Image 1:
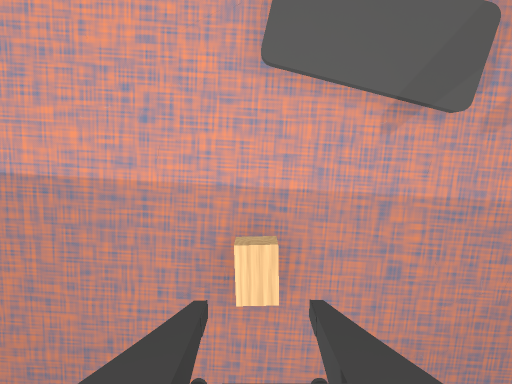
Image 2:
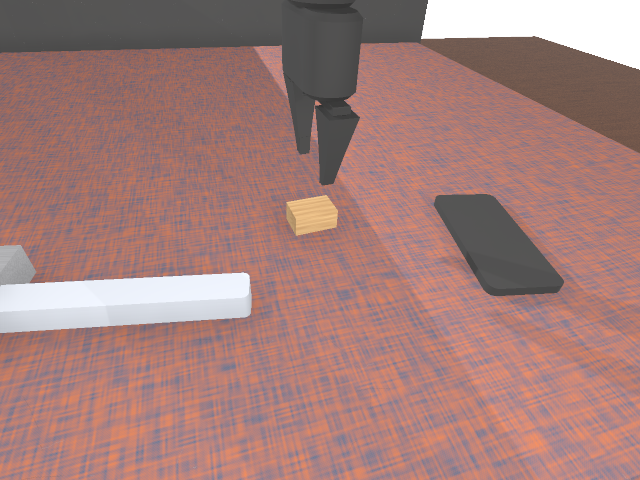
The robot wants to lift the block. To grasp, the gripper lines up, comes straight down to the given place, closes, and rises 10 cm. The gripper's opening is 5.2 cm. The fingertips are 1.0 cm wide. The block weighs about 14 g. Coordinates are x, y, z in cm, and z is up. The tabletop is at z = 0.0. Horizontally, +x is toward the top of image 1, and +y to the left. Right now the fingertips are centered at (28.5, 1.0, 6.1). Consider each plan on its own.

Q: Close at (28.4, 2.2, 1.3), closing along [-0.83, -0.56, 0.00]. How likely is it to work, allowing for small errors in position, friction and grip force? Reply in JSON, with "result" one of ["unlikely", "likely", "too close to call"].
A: {"result": "unlikely"}

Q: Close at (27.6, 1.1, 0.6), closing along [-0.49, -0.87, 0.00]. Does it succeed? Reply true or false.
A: true

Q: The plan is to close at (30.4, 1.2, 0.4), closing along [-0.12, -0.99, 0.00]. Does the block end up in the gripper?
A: Yes.

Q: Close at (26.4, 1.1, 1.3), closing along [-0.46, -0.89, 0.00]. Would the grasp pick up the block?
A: No.

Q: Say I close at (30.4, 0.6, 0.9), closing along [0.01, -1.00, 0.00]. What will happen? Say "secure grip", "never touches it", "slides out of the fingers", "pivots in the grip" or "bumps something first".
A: secure grip

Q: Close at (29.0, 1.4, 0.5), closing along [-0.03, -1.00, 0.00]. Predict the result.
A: It's held firmly, and lifts cleanly.
